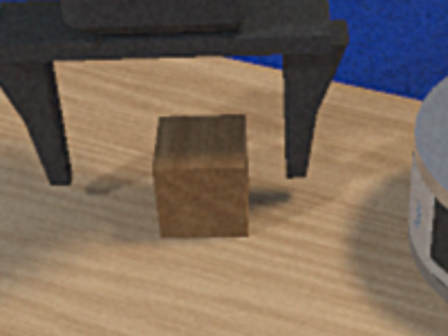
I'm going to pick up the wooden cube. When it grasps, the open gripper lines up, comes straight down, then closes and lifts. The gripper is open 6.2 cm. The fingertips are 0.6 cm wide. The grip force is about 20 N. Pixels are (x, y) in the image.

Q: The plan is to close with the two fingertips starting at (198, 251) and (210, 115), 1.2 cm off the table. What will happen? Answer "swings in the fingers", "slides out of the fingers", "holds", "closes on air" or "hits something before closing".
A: holds
